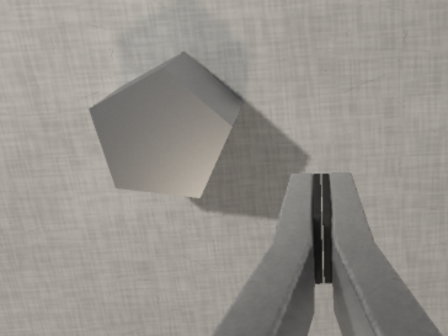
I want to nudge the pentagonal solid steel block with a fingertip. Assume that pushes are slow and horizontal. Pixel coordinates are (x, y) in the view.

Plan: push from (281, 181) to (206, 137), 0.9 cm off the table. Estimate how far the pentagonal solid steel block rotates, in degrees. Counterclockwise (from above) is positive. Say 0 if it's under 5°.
0
